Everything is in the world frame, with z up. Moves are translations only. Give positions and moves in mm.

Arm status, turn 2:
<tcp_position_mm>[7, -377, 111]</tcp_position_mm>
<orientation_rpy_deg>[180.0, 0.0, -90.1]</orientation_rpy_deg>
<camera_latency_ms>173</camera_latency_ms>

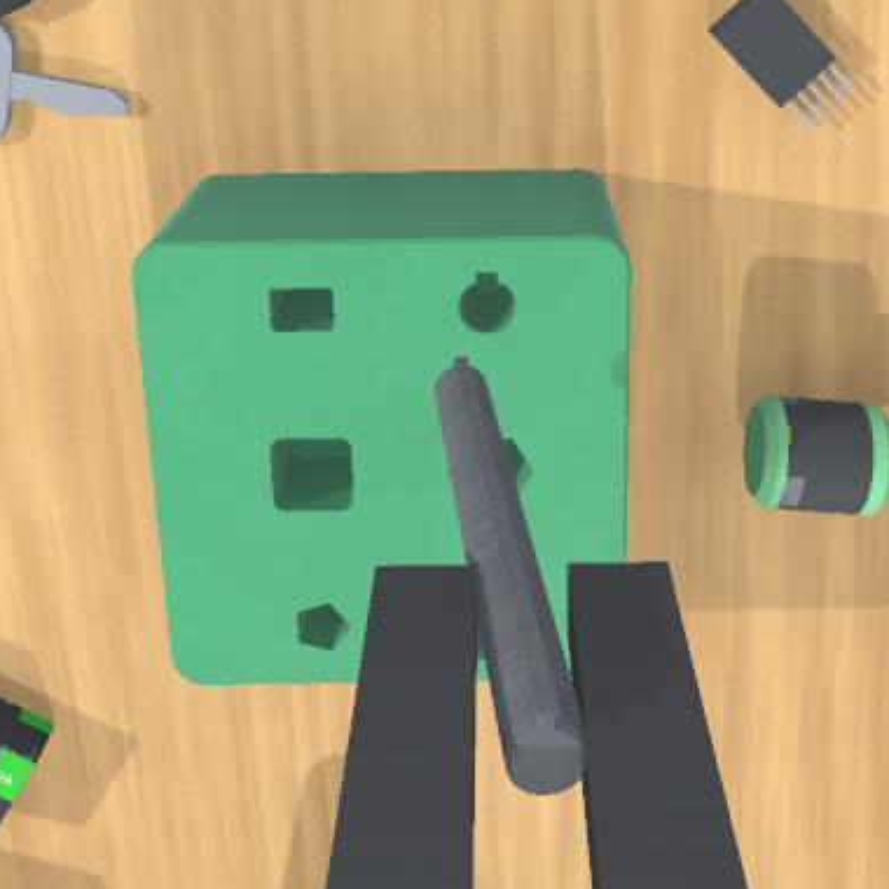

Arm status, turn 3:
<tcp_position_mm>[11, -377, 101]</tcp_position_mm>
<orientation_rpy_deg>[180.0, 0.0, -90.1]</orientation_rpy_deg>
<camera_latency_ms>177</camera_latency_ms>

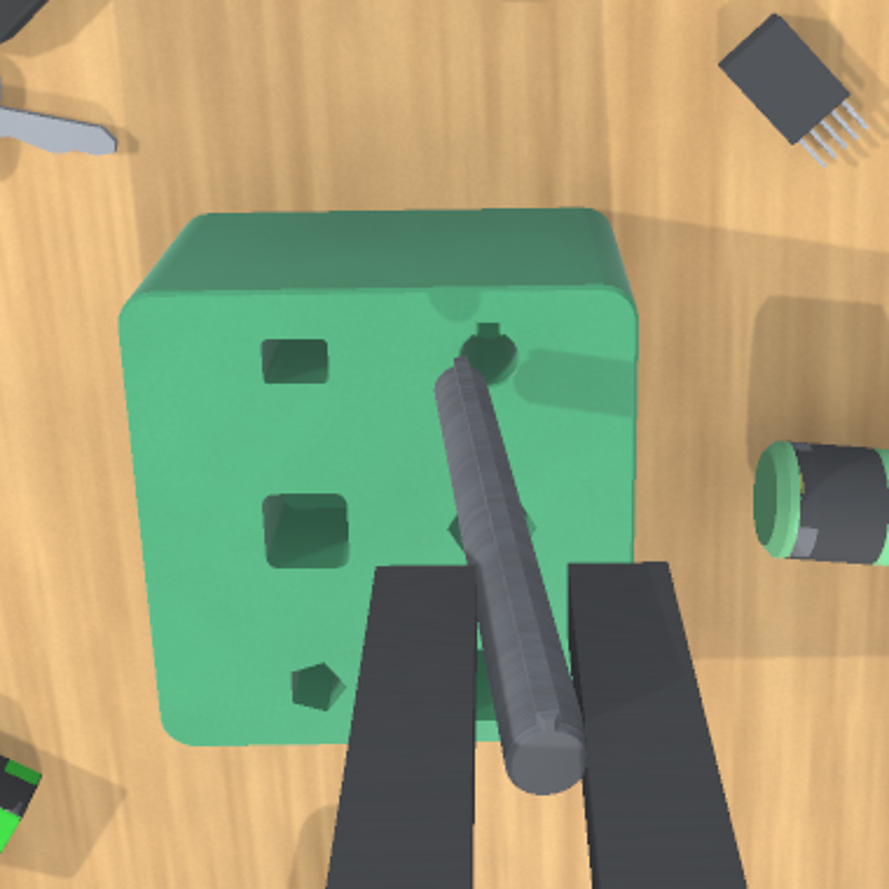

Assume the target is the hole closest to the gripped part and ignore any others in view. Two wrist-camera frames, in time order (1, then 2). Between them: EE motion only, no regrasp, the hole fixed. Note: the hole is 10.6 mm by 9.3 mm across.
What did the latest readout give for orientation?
[180.0, 0.0, -90.1]
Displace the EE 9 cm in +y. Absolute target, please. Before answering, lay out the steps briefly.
Now at [11, -377, 101]
Move by [0, 90, 0]
x: 11 + 0 = 11
y: -377 + 90 = -287
z: 101 + 0 = 101
Answer: [11, -287, 101]
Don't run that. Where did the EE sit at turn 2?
[7, -377, 111]
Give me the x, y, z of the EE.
[11, -377, 101]
